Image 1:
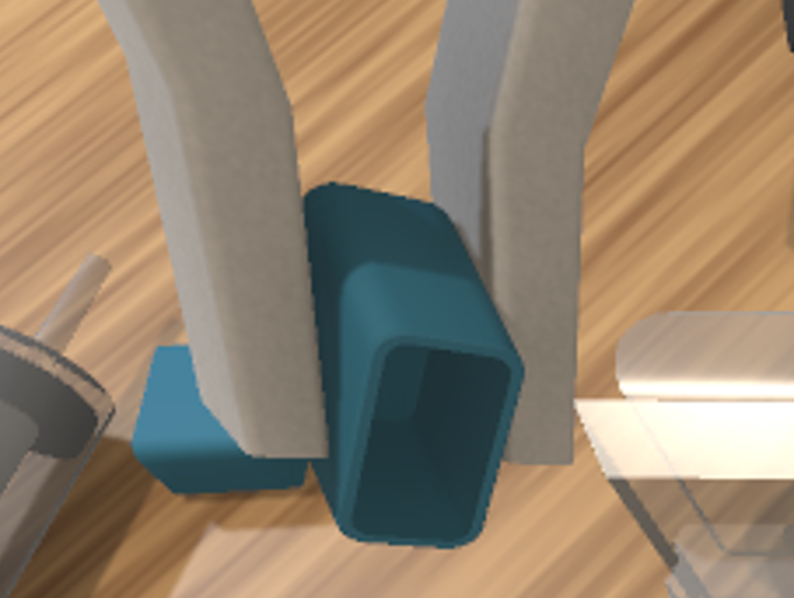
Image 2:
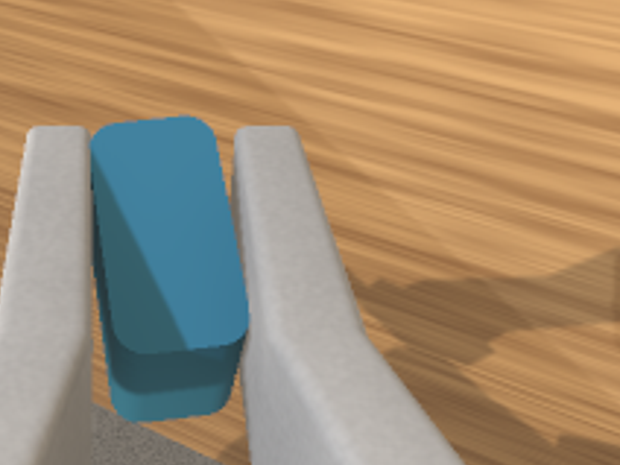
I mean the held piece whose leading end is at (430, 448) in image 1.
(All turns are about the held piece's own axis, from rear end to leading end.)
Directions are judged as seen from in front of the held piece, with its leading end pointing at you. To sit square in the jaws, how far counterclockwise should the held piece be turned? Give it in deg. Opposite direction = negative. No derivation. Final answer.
7
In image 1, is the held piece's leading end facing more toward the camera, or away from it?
Toward
